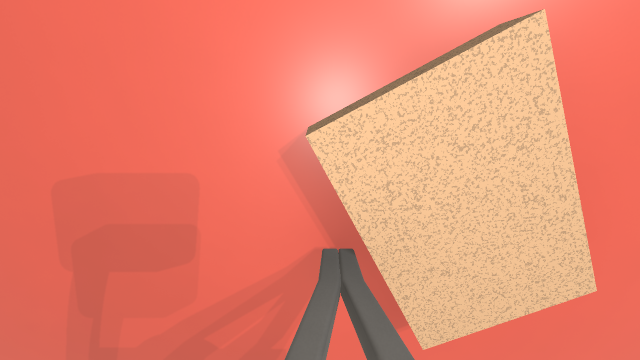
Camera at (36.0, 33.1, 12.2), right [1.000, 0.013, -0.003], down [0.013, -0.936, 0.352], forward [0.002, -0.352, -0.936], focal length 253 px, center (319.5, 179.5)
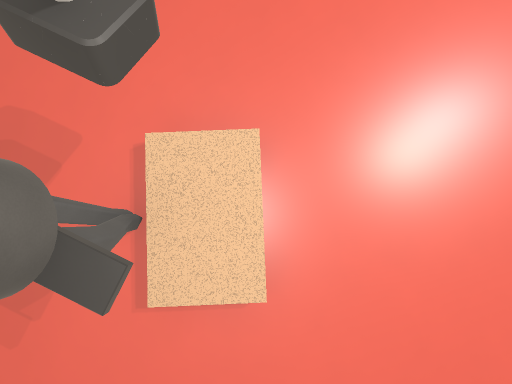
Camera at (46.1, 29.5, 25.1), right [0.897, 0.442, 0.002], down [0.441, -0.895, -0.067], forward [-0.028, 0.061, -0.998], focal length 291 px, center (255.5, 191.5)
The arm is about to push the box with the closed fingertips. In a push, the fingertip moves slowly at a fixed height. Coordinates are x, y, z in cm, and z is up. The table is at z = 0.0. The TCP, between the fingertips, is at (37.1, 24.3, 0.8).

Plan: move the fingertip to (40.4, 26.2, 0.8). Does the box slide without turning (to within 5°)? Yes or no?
Yes
